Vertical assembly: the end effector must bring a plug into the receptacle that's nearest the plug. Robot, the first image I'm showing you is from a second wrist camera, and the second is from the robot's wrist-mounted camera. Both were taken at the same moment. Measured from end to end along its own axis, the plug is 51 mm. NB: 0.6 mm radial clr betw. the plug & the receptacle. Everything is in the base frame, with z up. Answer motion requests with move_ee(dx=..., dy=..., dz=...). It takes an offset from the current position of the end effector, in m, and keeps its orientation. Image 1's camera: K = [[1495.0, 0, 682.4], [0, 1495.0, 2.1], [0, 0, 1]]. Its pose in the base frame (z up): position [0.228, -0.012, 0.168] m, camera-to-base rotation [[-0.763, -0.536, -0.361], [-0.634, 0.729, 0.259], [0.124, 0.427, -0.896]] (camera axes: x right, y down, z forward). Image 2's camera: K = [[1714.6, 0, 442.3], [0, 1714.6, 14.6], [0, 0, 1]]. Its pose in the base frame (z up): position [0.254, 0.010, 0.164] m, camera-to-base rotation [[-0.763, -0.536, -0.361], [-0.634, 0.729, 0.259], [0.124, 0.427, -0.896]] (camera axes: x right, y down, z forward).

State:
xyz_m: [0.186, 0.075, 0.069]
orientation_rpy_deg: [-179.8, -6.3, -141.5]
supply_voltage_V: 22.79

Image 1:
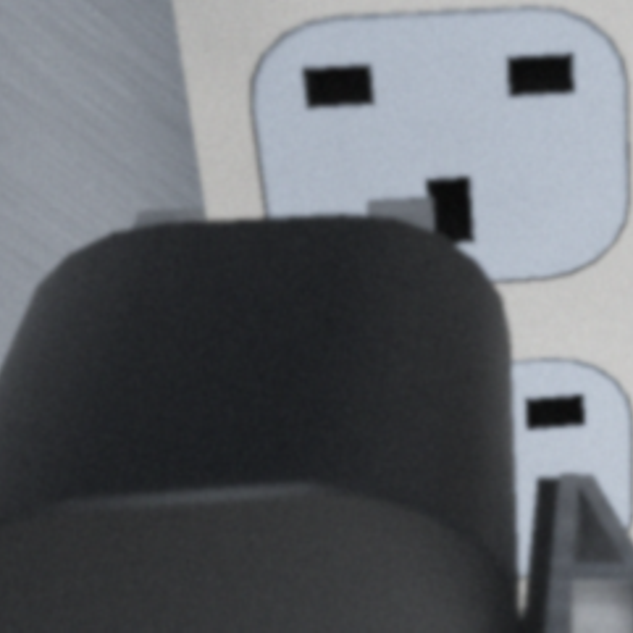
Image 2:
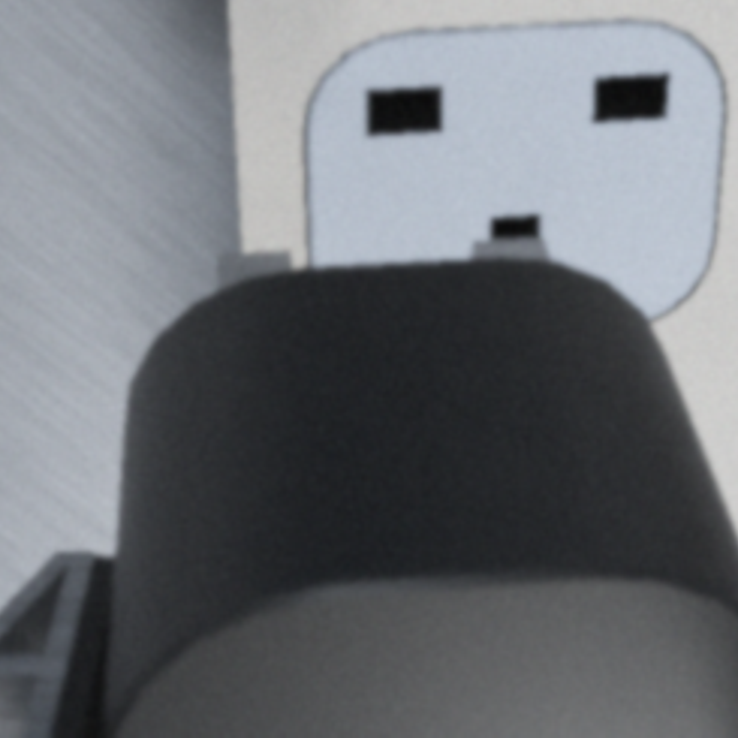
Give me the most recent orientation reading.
[-179.8, -6.3, -141.5]
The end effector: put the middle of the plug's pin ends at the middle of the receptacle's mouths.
move_ee(dx=-0.008, dy=-0.013, dz=-0.018)
